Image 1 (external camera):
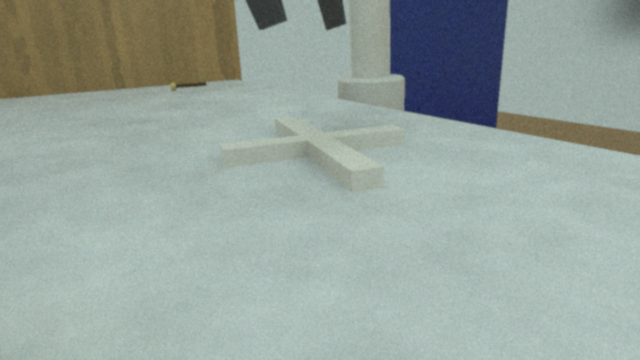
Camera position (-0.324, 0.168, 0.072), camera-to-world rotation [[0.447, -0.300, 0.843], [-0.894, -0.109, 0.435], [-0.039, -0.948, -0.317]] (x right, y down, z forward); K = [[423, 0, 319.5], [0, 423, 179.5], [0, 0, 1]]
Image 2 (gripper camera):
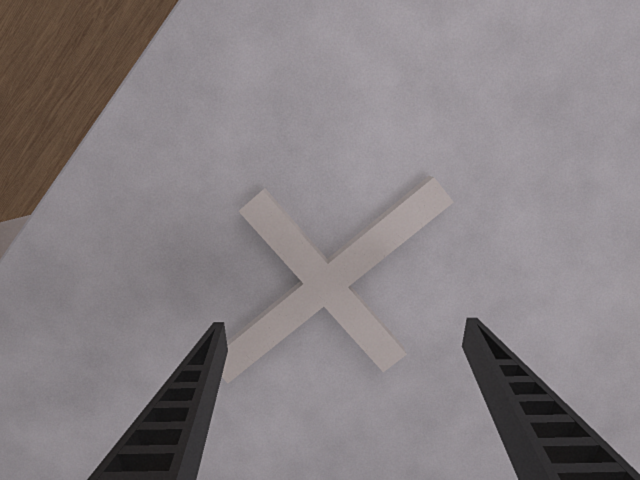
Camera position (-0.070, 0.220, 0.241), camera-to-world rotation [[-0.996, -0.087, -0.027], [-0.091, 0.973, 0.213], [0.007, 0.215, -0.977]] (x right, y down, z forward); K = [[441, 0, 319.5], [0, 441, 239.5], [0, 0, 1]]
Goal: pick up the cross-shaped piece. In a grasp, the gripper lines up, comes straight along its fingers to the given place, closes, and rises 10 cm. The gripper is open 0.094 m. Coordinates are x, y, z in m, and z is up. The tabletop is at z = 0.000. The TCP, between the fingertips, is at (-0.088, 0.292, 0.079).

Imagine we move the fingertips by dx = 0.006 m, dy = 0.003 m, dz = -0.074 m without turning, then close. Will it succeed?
Yes

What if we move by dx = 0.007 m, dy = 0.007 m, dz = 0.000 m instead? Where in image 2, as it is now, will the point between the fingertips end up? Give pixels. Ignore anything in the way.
(325, 348)

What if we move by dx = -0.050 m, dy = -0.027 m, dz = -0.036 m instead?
(453, 256)

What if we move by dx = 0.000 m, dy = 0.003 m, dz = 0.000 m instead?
(344, 341)

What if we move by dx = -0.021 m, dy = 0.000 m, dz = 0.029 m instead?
(413, 376)

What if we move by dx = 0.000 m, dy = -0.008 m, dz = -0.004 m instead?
(346, 311)

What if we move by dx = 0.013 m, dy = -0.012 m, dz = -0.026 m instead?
(314, 283)

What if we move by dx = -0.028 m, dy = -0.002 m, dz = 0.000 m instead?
(415, 336)
